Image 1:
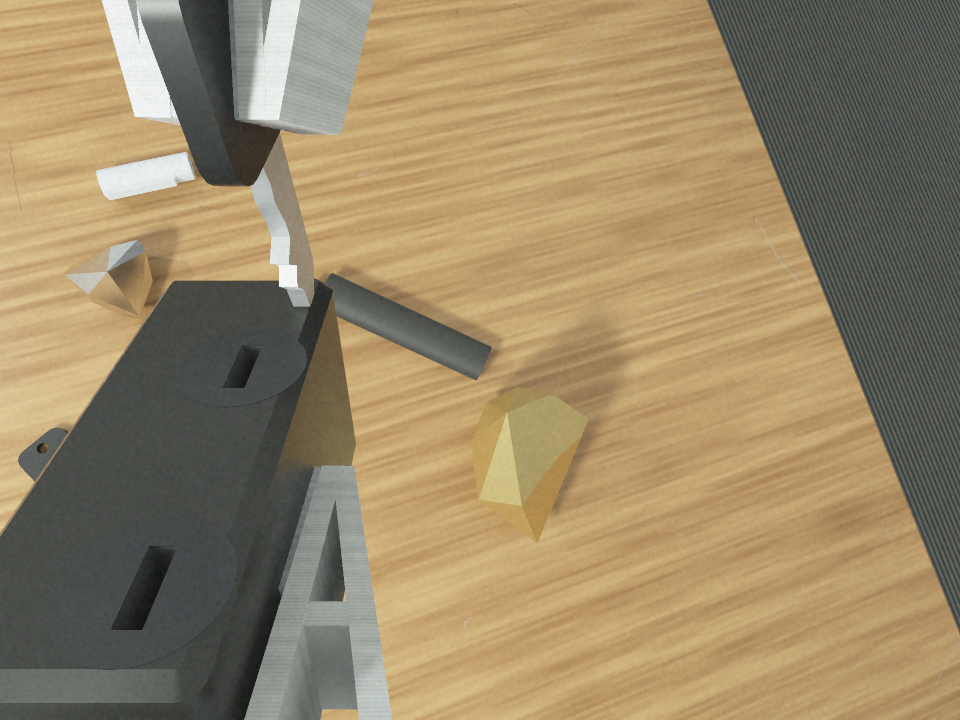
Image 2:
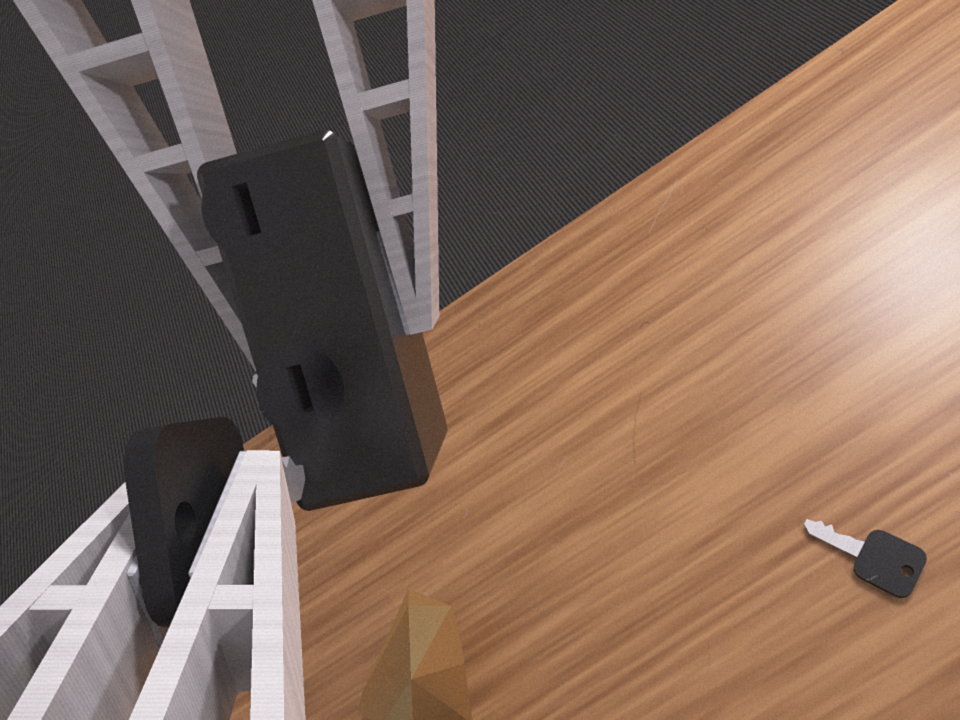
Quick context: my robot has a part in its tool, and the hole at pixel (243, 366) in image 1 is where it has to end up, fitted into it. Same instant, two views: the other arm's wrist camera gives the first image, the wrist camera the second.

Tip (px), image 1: (303, 300)
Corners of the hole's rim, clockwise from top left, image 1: (242, 345), (262, 345), (244, 388), (222, 388)
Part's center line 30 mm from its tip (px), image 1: (228, 41)
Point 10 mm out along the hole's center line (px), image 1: (221, 282)
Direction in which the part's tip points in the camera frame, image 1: [0.02, 0.67, 0.75]
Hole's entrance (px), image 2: (300, 389)
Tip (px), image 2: (297, 473)
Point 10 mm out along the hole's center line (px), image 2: (276, 405)
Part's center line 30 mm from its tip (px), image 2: (199, 512)
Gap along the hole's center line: 0.4 mm
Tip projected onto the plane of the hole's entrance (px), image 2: (298, 472)
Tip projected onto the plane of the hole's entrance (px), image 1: (304, 303)
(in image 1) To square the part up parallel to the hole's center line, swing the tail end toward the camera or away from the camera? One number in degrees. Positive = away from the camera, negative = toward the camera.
10
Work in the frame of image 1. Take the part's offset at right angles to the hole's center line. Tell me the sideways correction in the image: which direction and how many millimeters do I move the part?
Left, 7.7 mm
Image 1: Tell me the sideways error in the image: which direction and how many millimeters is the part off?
Right, 7.7 mm
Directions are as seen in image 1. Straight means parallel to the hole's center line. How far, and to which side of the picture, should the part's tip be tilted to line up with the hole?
5° to the left
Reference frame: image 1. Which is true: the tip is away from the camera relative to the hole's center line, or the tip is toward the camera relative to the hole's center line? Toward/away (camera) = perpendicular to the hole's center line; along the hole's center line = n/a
Away
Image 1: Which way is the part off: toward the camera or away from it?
Away from the camera, 10.0 mm.
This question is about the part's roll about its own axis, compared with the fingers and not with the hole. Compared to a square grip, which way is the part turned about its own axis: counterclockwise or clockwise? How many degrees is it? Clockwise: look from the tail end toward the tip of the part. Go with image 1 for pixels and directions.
Counterclockwise, 10°
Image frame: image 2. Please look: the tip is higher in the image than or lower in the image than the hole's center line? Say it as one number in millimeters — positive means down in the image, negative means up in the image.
12.6
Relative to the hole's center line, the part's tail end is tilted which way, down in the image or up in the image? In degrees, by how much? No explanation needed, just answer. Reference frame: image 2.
Up, 11°
